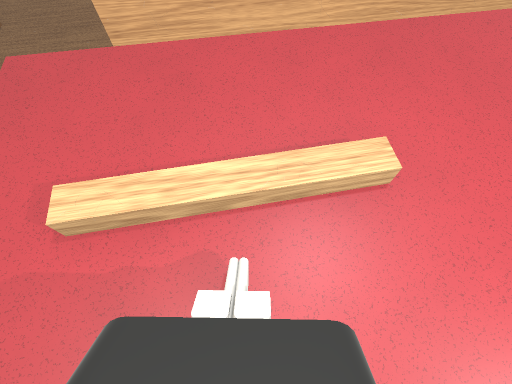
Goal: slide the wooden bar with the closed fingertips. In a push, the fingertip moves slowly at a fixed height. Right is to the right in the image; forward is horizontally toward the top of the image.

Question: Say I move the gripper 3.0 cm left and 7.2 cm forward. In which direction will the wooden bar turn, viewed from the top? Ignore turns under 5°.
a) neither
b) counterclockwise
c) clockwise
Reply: c

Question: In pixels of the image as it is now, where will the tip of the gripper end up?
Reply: [200, 169]

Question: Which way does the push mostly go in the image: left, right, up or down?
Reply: up
